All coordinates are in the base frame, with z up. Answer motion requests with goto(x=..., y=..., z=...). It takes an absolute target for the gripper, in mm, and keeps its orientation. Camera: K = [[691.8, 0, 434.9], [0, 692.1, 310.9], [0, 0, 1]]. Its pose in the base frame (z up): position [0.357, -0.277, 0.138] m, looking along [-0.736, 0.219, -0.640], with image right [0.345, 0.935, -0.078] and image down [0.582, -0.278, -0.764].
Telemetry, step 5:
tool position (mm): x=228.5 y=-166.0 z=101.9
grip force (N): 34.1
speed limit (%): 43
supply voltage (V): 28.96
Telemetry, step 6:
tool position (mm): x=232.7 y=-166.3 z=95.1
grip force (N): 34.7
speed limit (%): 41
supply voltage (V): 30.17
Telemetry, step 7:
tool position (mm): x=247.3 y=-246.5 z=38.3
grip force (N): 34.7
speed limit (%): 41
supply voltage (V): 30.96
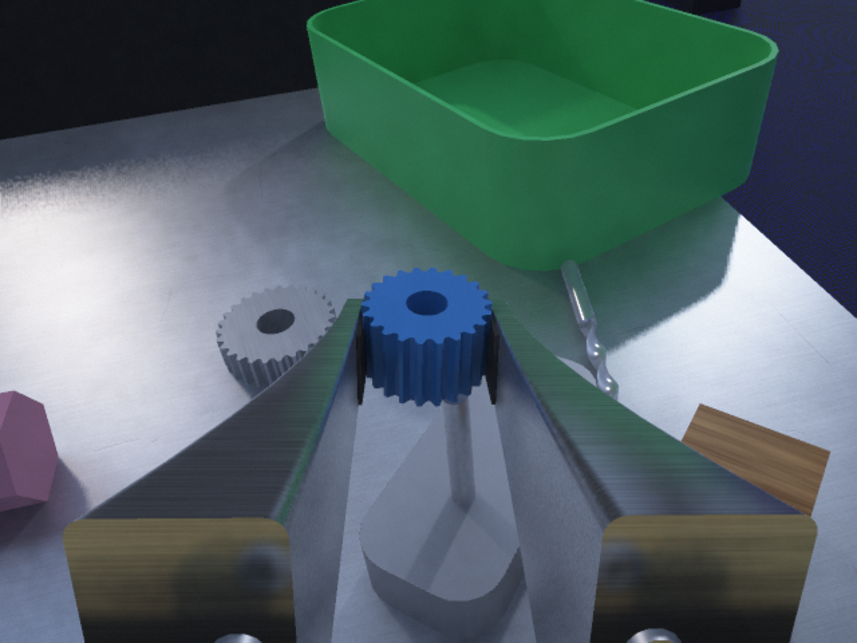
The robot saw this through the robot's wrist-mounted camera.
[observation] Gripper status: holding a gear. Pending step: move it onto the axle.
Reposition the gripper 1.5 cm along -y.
goto(x=247.3, y=-261.5, z=38.3)

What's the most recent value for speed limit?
41%

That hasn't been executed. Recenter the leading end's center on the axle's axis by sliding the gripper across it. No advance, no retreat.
goto(x=248.5, y=-241.1, z=38.3)
